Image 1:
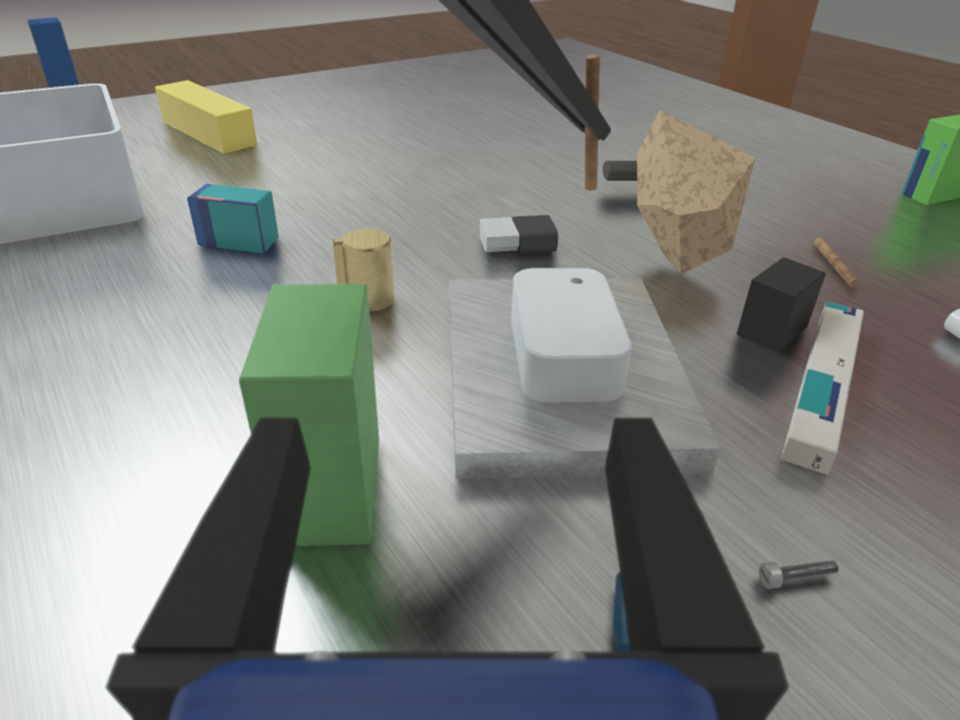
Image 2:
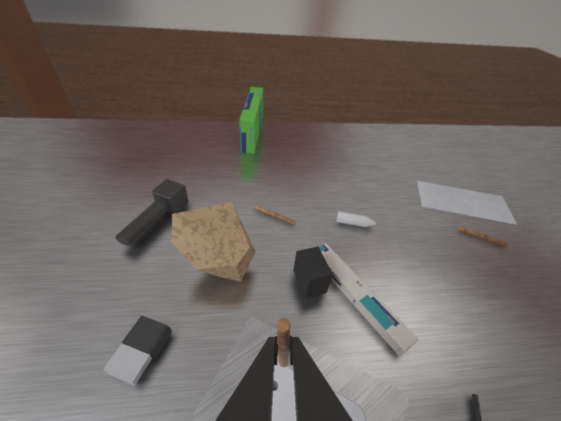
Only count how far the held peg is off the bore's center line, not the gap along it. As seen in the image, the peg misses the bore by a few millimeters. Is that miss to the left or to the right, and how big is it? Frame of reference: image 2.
To the right, 2.6 mm
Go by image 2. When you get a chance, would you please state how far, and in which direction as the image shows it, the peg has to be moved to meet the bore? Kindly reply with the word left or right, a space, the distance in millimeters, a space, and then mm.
left 2.6 mm
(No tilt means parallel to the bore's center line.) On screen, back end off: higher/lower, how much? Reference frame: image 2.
Lower, 4°
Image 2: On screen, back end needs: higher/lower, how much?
Higher, 4°
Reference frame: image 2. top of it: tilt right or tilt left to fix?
right
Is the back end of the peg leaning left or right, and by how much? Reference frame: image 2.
Left, 4°
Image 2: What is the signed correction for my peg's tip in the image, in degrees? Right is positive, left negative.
-4°
